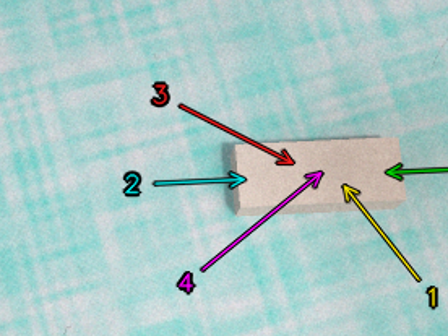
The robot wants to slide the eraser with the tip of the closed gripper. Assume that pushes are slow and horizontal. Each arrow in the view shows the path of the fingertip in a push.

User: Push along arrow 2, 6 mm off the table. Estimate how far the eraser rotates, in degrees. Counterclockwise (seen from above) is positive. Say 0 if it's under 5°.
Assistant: 0
